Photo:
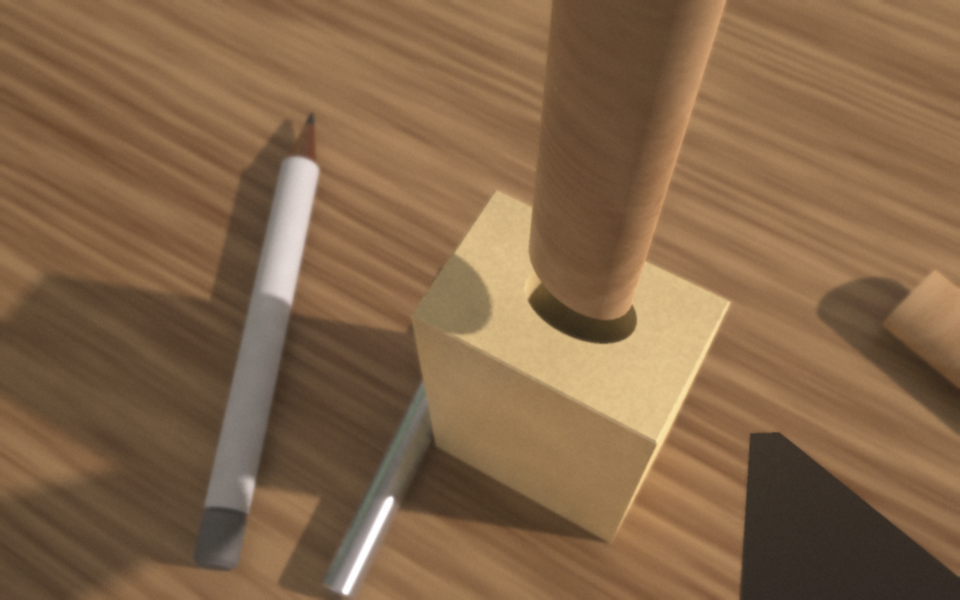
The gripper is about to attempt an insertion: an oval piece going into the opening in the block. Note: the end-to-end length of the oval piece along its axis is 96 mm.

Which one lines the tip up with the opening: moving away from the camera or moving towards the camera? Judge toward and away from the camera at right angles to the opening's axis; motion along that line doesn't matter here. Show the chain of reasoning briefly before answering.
Tip at [580, 270], opening at [580, 303]
Gap along the axis ≈ 11.7 mm
Pushed straight in, it lands at [574, 308]
Its miss has a component of 6.1 px towards the camera
Scale that way ≈ 6.21 px/mm
Offset = 6.1 / 6.21 = 1.0 mm
Answer: Away
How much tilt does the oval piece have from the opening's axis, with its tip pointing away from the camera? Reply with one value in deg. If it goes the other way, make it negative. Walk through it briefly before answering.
If it were straight, the oval piece would be seen about 28° from end-on
It's seen about 30° from end-on
Its top leans 30 - 28 = 2° away from the camera, so its tip points towards the camera
Answer: -2
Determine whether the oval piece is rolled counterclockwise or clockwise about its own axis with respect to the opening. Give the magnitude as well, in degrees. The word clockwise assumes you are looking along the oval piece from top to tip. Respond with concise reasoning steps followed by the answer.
Across its tip, its midline runs from [537, 230] to [624, 313]
Matched to the opening, that would run from [525, 243] to [636, 298]
So it's rolled about 19° clockwise
Answer: Clockwise, 19°
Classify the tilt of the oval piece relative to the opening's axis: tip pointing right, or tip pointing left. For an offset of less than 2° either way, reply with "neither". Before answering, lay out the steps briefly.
Tip at [580, 270]
30 mm back along its center line: [606, 134]
If it were straight, that would be at [600, 139]
The difference has a component of 5.3 px right
At about 9.43 px/mm, that's 5.3 / 9.43 = 0.6 mm
Its top leans asin(0.6 / 30) = 1° that way, so its tip points left
Answer: neither
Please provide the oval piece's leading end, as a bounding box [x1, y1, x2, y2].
[528, 224, 633, 319]
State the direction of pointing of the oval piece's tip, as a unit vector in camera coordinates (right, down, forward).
[0.00, 0.46, 0.89]
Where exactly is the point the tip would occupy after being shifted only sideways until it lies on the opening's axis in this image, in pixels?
[586, 265]
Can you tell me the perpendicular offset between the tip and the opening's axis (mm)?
1.2 mm
